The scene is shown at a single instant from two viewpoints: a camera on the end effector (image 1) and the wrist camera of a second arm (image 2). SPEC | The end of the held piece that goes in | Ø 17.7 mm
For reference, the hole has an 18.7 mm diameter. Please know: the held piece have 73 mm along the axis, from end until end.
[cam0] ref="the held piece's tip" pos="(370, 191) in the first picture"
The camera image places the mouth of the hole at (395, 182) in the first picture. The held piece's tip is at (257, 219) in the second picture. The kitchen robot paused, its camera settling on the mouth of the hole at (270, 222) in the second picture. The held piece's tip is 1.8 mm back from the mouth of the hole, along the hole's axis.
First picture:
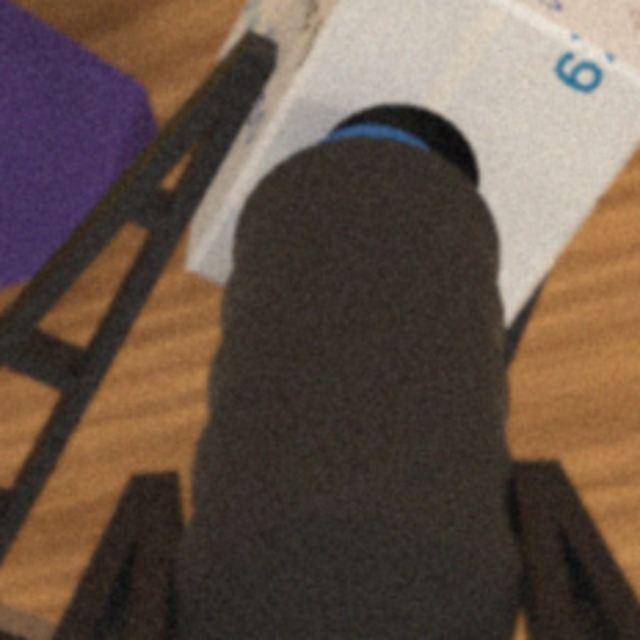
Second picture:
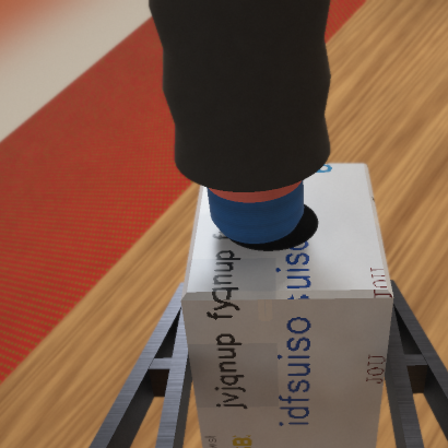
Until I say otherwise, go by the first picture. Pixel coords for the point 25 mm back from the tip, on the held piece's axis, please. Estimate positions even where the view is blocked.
(363, 311)

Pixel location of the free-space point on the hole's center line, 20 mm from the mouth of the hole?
(398, 274)

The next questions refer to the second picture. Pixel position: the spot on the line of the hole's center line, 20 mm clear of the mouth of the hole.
(267, 127)

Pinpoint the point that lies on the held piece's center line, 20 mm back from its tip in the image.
(250, 122)

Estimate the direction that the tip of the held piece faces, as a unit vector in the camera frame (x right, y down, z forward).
[0.04, 0.75, 0.66]

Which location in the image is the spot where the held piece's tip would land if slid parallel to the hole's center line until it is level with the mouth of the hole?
(258, 227)

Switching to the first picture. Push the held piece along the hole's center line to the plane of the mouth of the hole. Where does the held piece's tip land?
(370, 183)

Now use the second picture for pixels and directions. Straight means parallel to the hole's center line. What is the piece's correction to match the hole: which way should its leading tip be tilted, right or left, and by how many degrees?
Left, 2 degrees

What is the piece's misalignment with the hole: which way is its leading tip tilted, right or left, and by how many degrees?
Right, 2 degrees

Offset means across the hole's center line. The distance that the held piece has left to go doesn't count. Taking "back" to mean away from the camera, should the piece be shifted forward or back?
back

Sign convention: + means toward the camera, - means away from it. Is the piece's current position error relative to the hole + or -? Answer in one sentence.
The error is +.
